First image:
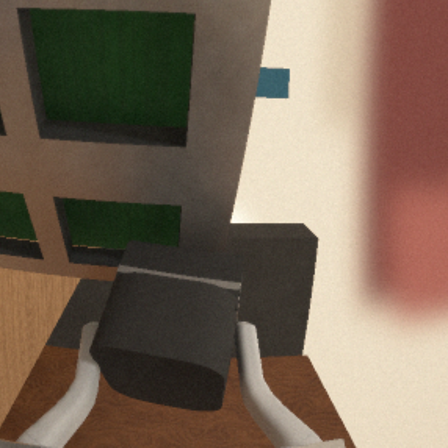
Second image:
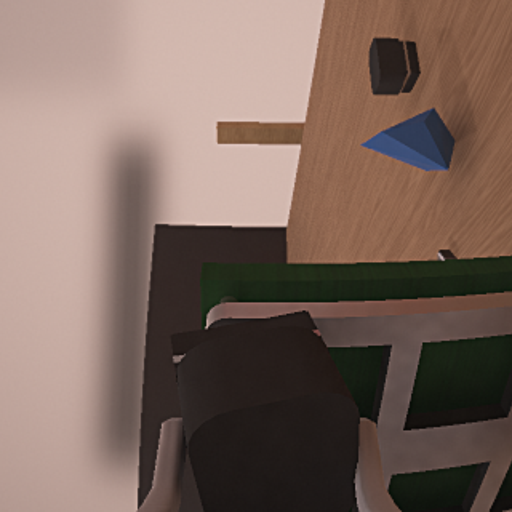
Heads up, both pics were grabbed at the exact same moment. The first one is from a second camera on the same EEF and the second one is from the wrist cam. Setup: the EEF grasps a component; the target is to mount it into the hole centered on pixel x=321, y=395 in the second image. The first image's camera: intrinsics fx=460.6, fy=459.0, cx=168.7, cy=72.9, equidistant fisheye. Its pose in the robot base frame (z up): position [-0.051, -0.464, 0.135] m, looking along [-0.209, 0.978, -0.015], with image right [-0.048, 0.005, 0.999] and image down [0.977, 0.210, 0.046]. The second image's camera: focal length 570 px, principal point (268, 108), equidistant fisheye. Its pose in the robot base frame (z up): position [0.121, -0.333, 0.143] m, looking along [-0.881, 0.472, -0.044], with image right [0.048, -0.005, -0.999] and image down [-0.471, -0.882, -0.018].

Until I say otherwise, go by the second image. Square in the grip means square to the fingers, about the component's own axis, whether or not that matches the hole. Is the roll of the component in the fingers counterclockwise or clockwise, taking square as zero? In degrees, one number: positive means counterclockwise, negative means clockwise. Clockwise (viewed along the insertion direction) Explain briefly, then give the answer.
Across its leading end, its midline runs from (183, 381) to (305, 358)
Square in the fingers, that would run from (183, 378) to (305, 361)
So it's rolled about 4° counterclockwise
=> 4
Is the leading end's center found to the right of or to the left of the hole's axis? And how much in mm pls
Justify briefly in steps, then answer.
Leading end at (245, 370), hole at (321, 395)
Gap along the axis ≈ 4.0 mm
Pushed straight in, it lands at (245, 360)
Its miss has a component of 72.9 px left
Scale that way ≈ 3.97 px/mm
Offset = 72.9 / 3.97 = 18.4 mm
=> 18.4 mm left
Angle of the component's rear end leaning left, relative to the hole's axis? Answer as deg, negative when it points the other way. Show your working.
Leading end at (245, 370)
30 mm back along its center line: (274, 462)
If it were straight, that would be at (246, 464)
The difference has a component of 28.2 px right
At about 5.03 px/mm, that's 28.2 / 5.03 = 5.6 mm
Its rear end leans asin(5.6 / 30) = 11° that way, so its leading end points left
=> -11
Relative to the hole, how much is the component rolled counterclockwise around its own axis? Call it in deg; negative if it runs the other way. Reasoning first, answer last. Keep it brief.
Across its leading end, its midline runs from (183, 381) to (305, 358)
Matched to the hole, that would run from (183, 376) to (305, 363)
So it's rolled about 6° counterclockwise
=> 6
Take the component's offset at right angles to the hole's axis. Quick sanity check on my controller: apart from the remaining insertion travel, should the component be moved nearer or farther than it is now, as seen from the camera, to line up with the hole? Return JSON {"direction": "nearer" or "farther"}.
{"direction": "farther"}
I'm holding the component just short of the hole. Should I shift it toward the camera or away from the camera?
I should shift it away from the camera.
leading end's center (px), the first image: (188, 276)
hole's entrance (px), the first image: (119, 238)
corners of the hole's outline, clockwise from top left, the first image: (52, 196), (181, 205), (176, 270), (69, 262)
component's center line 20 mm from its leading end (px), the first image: (173, 336)
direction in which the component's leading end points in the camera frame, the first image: [0.23, -0.56, 0.80]
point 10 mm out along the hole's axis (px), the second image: (326, 421)
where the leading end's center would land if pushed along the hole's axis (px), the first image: (188, 264)
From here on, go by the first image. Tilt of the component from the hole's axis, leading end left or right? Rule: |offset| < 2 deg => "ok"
right
